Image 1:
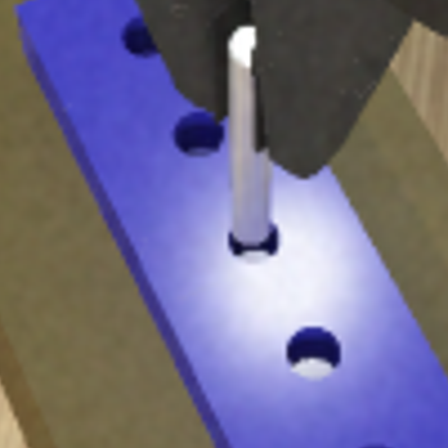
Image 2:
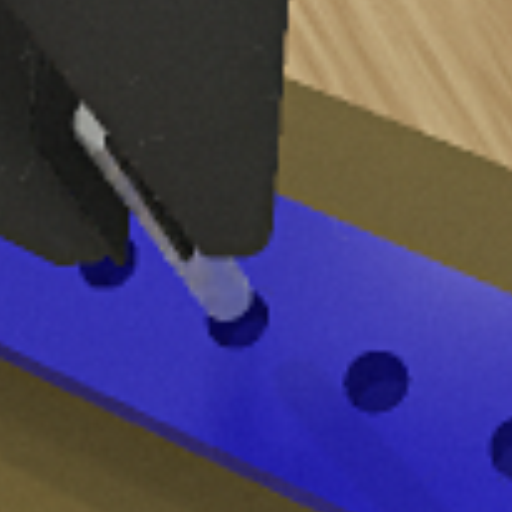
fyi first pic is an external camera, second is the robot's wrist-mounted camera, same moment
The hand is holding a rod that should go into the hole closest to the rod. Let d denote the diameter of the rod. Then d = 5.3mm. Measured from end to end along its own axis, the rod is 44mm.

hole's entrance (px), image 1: [254, 239]
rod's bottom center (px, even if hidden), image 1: [250, 227]
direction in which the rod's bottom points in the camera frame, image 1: [0.01, 0.63, 0.78]
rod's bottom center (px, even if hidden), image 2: [228, 297]
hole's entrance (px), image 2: [237, 318]
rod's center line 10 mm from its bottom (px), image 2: [205, 265]
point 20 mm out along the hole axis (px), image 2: [191, 248]
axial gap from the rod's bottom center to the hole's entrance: 0.5 cm
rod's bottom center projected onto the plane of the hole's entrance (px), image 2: [237, 312]
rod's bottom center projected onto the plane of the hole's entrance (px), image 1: [251, 243]
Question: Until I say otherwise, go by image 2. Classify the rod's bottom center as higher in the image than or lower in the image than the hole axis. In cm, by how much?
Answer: higher, 0.1 cm
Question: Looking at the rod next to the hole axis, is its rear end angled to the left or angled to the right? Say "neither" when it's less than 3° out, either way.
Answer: neither
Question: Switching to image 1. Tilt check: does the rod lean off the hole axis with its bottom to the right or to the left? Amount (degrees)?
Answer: left, 1°
